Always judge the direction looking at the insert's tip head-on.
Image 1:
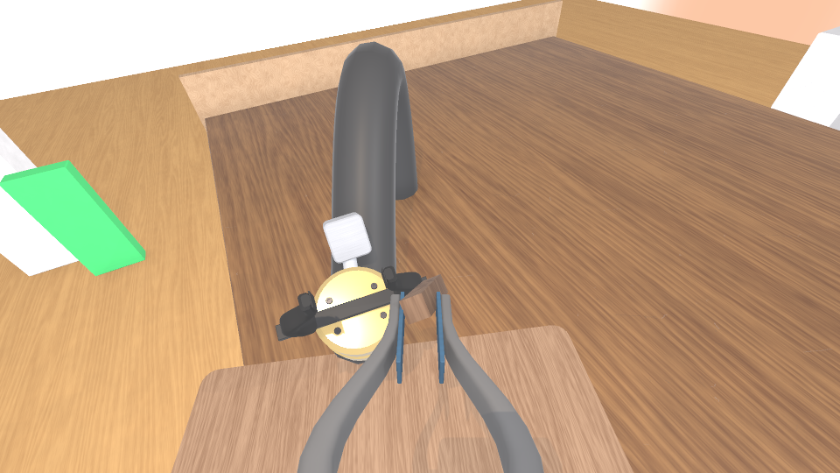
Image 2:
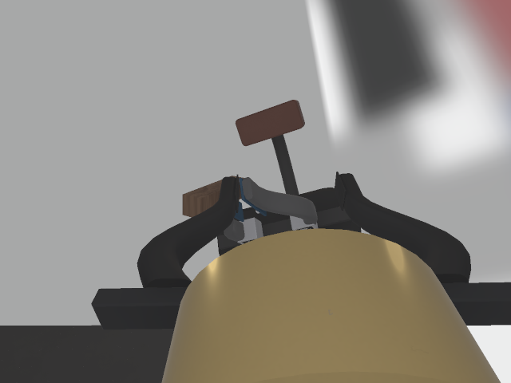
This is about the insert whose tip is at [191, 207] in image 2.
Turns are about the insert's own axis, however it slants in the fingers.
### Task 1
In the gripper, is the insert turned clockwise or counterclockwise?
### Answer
clockwise
